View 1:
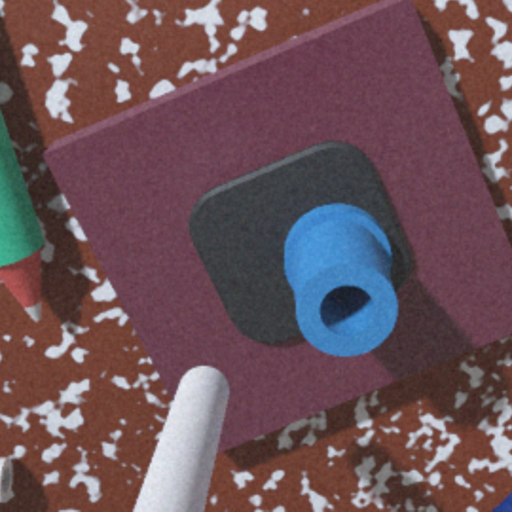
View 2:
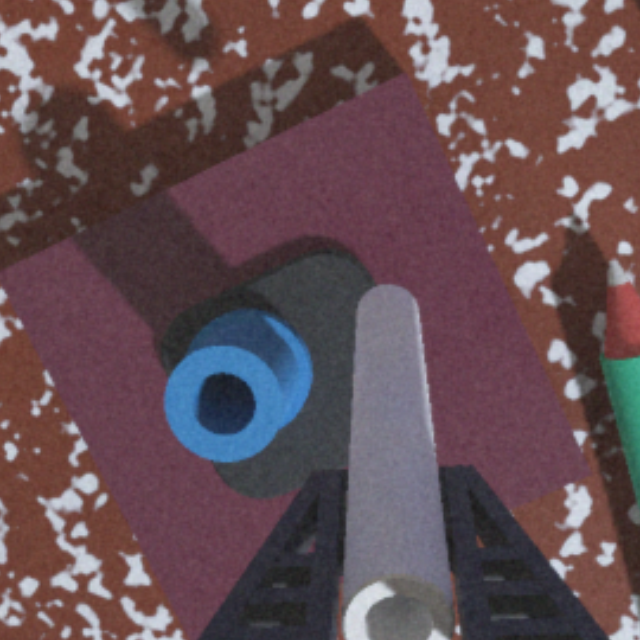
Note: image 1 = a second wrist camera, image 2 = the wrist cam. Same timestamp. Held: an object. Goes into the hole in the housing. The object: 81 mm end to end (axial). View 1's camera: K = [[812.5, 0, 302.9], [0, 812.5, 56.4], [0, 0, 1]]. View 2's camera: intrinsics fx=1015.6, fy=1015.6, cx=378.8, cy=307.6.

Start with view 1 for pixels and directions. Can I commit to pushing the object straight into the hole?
Not yet. Swing the object's rear end 3° to the right and 10° further from the camera, pivoting on its tip. Shift the object 28.7 mm to the right and 15.1 mm nearer to the camera. Then slide it straight in.
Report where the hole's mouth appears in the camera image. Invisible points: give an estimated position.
(347,310)
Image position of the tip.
(204,391)
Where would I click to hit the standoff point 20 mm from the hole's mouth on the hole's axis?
(357,368)
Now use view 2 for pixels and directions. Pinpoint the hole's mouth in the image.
(223,404)
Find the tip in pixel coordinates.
(387,313)
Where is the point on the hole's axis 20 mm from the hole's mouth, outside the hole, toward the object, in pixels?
(197,437)
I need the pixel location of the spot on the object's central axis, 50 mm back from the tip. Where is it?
(392,457)
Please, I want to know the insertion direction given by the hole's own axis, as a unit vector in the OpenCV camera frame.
[0.05, -0.16, 0.99]
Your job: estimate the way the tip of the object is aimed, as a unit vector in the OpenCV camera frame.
[0.00, -0.33, 0.94]
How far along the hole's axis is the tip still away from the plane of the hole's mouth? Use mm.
3.0 mm
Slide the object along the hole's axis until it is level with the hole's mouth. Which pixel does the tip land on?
(388,310)
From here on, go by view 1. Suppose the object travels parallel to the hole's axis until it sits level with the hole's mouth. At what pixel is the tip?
(205,382)
